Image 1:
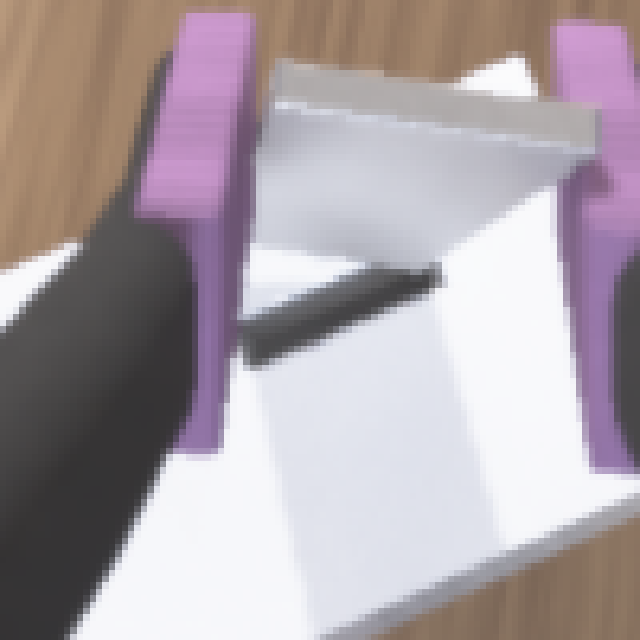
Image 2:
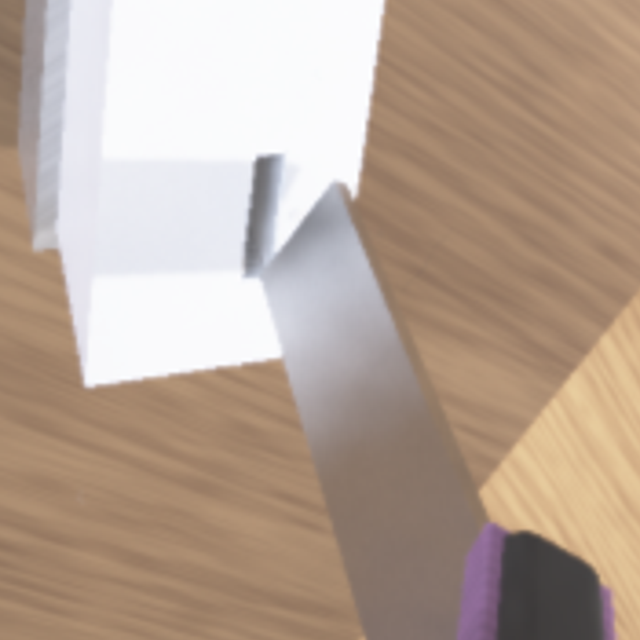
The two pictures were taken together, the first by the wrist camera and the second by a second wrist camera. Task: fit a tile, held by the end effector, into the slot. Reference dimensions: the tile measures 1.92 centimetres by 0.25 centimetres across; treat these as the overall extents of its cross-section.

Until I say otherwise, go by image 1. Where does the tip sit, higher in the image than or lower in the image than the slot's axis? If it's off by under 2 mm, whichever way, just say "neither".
Higher
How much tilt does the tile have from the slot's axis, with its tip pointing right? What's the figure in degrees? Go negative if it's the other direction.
-6
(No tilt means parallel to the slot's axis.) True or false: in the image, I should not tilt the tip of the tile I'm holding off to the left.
True
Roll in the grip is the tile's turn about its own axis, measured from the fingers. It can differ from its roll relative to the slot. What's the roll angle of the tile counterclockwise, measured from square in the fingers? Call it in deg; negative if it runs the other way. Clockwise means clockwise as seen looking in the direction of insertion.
-5
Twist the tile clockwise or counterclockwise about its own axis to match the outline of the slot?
Counterclockwise
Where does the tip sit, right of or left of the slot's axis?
Left
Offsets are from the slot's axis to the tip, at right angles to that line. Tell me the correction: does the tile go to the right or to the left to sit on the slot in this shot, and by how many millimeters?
To the right, 1.3 millimeters
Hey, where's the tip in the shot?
(324, 242)
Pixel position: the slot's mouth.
(339, 303)
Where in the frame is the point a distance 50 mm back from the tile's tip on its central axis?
(368, 189)
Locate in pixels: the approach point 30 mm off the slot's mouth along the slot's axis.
(330, 282)
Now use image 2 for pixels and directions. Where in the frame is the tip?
(302, 229)
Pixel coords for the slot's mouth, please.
(263, 218)
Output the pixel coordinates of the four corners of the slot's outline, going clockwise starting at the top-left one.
(256, 156), (285, 154), (270, 277), (242, 280)
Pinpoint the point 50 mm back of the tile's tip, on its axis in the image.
(402, 511)
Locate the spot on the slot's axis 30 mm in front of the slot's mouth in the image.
(321, 348)
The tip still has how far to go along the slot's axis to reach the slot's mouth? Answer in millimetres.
3.1 mm
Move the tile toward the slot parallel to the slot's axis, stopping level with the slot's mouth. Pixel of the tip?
(296, 217)
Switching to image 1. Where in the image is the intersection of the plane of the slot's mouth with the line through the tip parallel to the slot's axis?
(325, 245)
